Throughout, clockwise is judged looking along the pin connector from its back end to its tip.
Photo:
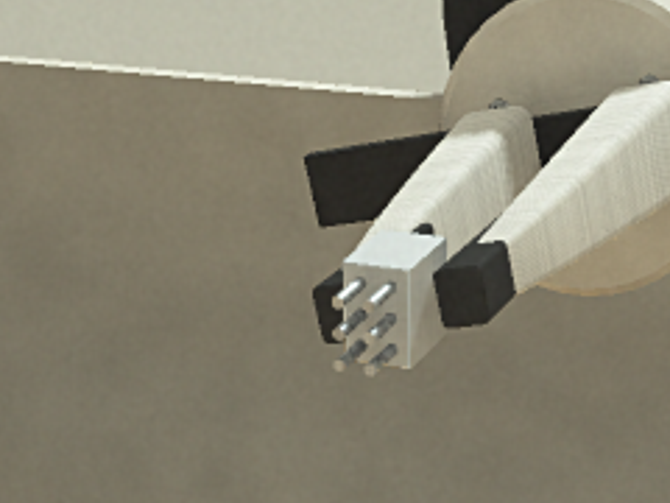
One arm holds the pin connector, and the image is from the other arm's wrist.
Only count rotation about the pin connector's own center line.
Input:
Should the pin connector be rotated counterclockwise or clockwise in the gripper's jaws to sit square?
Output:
Clockwise

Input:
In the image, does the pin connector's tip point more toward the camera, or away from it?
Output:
Toward
